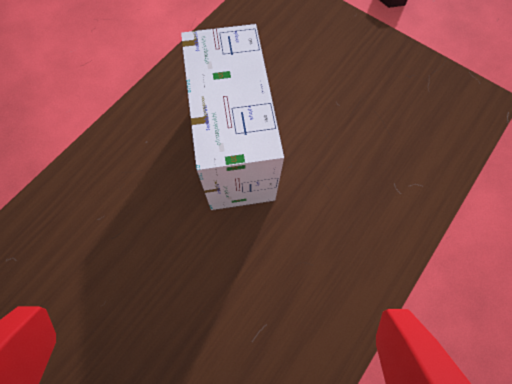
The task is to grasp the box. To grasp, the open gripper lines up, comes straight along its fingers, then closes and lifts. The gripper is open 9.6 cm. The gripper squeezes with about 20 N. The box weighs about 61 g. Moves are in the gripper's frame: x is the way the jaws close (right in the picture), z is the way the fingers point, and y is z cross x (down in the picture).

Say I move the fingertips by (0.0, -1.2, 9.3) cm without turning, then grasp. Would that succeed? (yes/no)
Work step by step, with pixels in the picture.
Open fingertips: (138, 154) and (327, 156)
Their height above the table: 6.1 cm
Way in: clear.
The fingers overlap it by 1.0 cm from their tips.
Width at the pads: 4.4 cm
Once gripped, the pads press on it head-on.
Weight: about 61 g
Center of mass: (232, 123)
The pads can hold that.
Answer: yes

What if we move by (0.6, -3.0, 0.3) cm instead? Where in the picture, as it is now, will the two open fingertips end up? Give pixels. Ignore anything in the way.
(49, 232) and (421, 235)
